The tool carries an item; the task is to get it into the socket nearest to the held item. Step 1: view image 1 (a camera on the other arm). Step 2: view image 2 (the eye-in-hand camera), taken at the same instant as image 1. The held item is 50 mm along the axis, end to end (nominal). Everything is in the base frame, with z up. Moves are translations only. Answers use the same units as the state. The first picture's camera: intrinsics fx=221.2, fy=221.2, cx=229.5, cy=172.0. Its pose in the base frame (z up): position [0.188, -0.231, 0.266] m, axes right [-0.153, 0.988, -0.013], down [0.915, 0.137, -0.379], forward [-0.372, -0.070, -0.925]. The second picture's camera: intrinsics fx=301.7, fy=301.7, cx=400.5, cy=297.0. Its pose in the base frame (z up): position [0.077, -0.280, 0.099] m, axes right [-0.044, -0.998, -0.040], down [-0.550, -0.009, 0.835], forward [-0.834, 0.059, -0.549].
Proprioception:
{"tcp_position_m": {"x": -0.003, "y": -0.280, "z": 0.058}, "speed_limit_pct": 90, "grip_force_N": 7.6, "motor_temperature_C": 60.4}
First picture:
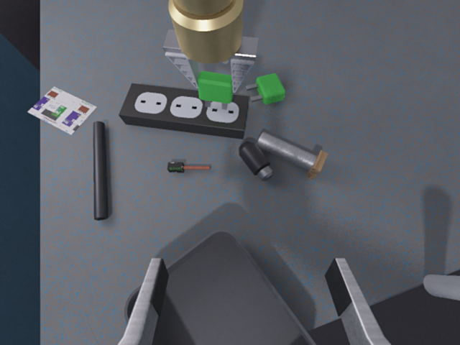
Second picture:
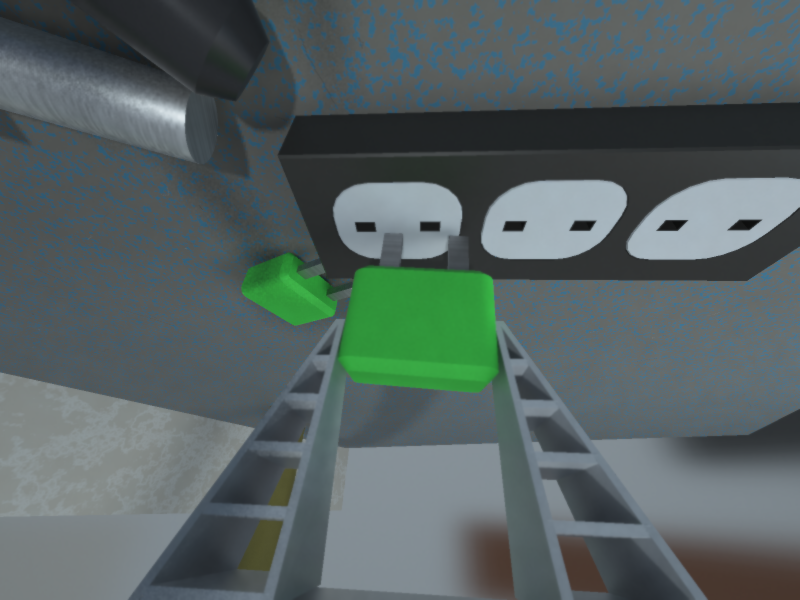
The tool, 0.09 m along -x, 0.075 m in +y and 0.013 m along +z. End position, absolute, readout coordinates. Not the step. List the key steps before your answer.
Now at {"x": -0.003, "y": -0.280, "z": 0.058}
Move by {"x": -0.090, "y": 0.075, "z": 0.013}
x: -0.003 - 0.090 = -0.093
y: -0.280 + 0.075 = -0.205
z: 0.058 + 0.013 = 0.071
So: {"x": -0.093, "y": -0.205, "z": 0.071}

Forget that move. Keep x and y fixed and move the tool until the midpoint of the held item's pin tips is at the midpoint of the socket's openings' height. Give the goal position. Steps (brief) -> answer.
Now at {"x": -0.003, "y": -0.280, "z": 0.058}
Move by {"x": 0.000, "y": 0.000, "z": -0.002}
x: -0.003 + 0.000 = -0.003
y: -0.280 + 0.000 = -0.280
z: 0.058 - 0.002 = 0.056
So: {"x": -0.003, "y": -0.280, "z": 0.056}
